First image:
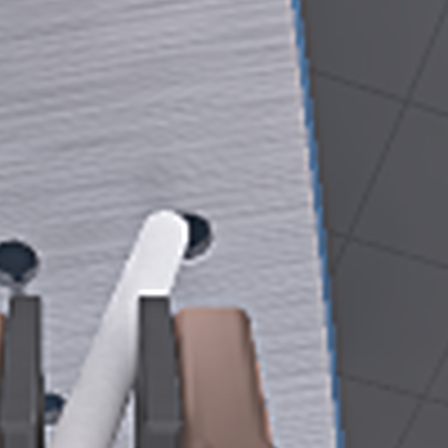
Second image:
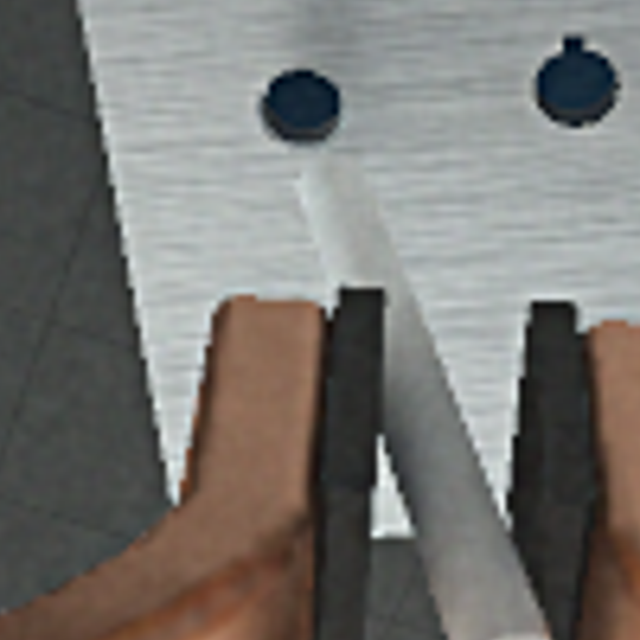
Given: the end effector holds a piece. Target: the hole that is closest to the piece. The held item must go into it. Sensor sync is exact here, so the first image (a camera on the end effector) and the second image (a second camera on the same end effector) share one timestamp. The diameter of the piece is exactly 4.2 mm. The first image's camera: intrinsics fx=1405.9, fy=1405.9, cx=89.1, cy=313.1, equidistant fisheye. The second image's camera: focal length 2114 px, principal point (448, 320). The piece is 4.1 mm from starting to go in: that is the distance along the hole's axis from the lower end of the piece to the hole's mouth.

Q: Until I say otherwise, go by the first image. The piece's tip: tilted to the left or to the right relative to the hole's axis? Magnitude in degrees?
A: Right, 12°
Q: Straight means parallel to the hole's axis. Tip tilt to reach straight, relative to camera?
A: 3° toward the camera.
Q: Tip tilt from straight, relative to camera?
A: 3° away from the camera.
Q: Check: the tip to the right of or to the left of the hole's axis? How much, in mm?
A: Left, 1.8 mm
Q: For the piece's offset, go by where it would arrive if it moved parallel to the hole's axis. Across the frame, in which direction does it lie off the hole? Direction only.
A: left
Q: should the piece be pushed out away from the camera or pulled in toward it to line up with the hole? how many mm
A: pushed out away from the camera, 3.0 mm
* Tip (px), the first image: (165, 232)
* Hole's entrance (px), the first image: (186, 238)
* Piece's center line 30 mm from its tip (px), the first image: (93, 414)
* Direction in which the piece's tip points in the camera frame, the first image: [0.22, -0.48, 0.85]
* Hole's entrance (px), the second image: (302, 110)
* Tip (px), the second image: (333, 184)
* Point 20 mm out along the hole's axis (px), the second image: (279, 272)
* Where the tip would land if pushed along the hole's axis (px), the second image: (336, 153)
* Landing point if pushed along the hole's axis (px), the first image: (163, 212)
